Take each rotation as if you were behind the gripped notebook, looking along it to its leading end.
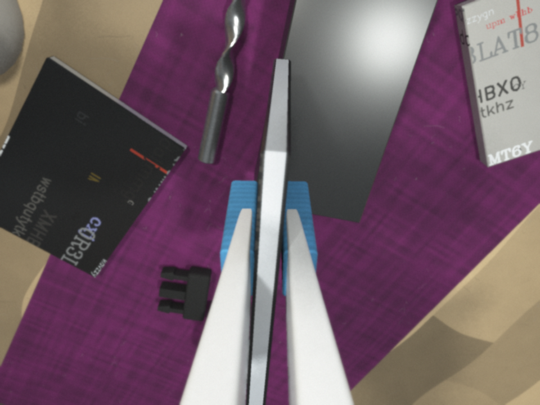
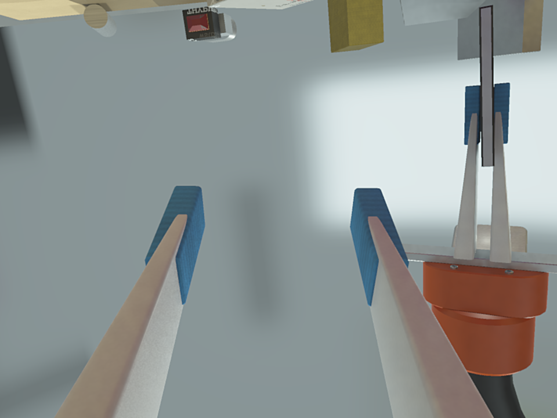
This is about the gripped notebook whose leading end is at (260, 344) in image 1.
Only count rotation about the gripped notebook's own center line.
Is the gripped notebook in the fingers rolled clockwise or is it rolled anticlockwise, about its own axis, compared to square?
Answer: clockwise
